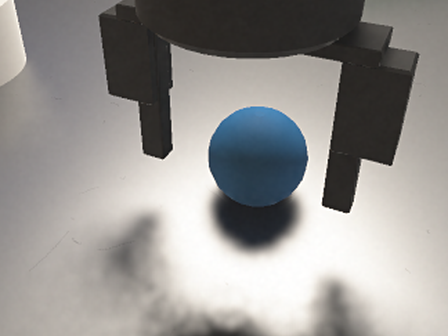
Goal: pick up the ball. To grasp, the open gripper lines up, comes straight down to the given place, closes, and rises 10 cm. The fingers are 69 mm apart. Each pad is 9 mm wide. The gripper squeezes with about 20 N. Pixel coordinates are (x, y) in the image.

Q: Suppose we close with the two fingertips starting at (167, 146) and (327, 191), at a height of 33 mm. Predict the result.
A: The fingers miss it, and close on air.
